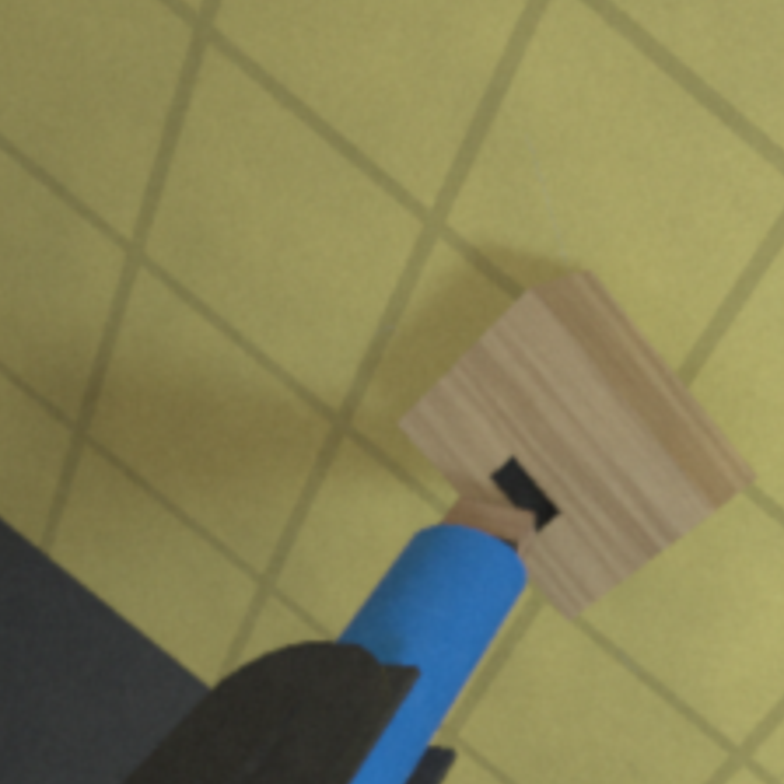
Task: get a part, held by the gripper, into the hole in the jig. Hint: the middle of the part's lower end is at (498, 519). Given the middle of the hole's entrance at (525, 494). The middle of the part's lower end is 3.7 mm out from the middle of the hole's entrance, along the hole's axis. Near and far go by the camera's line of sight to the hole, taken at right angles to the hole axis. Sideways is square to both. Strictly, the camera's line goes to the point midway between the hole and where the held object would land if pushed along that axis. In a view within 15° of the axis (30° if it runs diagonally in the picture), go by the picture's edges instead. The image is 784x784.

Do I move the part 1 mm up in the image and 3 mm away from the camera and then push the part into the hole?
Not yet. That move goes the wrong way. Swing the part's back end 20° up in the image, pivoting on its tip. Twist it 33° clockwise, as seen from its back end. Move the part 1 mm up in the image and 3 mm toward the camera. Then slide it straight in.

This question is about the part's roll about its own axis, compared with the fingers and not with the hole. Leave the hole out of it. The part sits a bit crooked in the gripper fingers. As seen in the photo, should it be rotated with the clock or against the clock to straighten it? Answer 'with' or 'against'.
against

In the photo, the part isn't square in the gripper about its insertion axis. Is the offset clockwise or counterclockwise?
Clockwise

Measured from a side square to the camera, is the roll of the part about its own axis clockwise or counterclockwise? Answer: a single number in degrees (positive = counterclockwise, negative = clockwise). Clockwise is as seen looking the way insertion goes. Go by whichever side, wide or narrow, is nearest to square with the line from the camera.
23

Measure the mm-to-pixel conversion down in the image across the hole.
7.3

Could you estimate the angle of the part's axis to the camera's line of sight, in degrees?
50°

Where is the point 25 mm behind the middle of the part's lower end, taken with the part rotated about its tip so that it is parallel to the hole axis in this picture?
(346, 606)

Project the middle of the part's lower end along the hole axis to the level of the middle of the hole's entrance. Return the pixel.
(517, 508)
